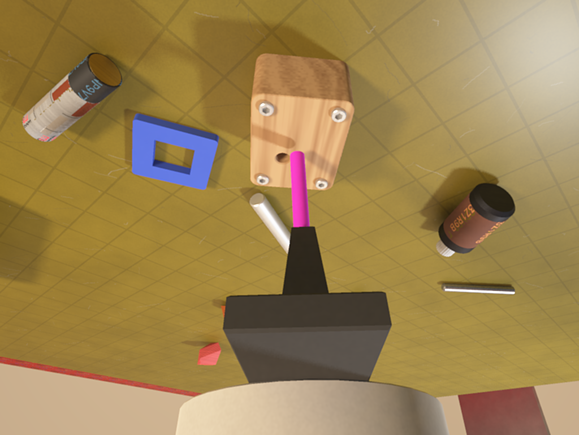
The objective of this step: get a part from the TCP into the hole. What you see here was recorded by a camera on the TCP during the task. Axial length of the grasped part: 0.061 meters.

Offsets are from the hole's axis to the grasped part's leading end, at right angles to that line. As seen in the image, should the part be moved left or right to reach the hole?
Left
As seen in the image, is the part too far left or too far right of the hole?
Too far right
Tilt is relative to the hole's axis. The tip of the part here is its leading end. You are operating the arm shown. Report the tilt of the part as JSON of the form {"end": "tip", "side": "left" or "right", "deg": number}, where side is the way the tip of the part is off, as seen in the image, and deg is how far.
{"end": "tip", "side": "left", "deg": 3}
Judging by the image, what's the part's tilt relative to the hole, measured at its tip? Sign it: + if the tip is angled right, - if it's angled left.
-3°
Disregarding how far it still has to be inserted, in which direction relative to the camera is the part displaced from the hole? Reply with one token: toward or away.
toward
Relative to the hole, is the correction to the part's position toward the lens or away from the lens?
Away from the lens
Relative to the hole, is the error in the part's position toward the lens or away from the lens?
Toward the lens
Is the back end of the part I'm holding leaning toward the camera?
No.
